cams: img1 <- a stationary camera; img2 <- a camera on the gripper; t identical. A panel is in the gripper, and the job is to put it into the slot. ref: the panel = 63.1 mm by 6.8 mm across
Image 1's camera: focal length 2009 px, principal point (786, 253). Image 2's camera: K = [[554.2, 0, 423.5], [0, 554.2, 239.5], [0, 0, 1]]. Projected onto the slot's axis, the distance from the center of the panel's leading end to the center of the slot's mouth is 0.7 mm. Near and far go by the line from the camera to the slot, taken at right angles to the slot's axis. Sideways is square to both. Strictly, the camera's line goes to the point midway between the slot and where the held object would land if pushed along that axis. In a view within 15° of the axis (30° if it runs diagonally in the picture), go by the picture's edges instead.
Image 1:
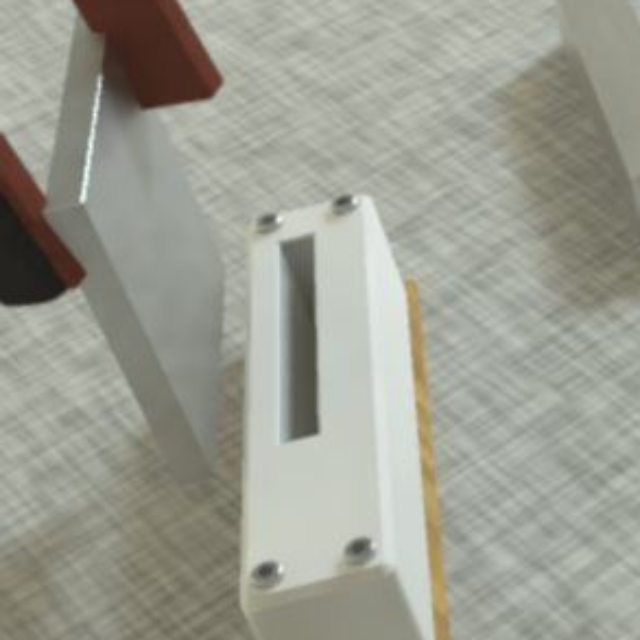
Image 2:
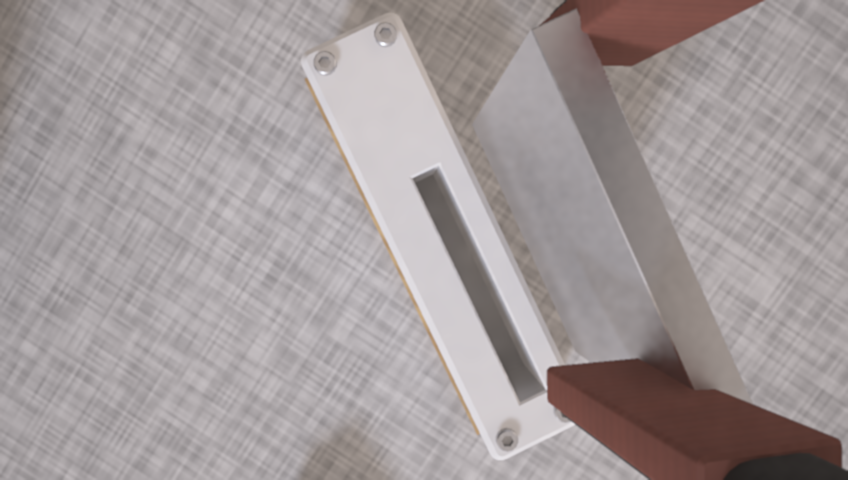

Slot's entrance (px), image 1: (297, 331)
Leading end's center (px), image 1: (204, 370)
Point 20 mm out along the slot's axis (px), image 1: (265, 255)
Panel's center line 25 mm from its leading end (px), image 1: (160, 275)
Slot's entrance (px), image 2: (480, 285)
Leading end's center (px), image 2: (536, 233)
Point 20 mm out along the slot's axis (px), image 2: (493, 295)
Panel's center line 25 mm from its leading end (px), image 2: (564, 233)
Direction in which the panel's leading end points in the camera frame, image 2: [-0.03, -0.02, 1.00]
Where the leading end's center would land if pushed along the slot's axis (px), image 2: (535, 233)
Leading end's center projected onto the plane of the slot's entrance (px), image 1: (205, 373)
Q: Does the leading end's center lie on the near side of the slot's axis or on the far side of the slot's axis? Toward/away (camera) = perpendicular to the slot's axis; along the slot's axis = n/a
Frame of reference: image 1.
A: Near side
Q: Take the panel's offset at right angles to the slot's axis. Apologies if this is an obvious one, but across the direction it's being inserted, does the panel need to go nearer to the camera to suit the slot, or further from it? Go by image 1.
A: further
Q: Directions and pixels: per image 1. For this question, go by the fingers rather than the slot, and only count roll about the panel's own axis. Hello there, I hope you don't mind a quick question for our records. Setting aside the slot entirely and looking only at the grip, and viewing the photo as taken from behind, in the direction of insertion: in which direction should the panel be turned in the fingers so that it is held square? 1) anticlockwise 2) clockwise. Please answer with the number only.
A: 2
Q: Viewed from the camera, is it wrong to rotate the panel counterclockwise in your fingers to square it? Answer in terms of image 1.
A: Yes
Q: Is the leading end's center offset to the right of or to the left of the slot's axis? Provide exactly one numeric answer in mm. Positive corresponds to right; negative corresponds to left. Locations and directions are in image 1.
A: -19.3
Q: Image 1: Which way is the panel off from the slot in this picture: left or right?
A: left
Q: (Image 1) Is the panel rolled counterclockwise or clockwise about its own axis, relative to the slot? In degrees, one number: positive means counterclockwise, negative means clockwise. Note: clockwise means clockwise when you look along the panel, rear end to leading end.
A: -1
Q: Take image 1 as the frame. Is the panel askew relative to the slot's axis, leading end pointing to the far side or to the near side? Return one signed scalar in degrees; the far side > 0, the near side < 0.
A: 1
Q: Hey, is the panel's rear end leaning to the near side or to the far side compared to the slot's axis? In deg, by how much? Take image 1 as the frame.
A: Near side, 1°
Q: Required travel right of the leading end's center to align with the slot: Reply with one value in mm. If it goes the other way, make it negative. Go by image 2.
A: -14.1
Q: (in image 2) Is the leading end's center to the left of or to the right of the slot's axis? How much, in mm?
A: Right, 14.1 mm
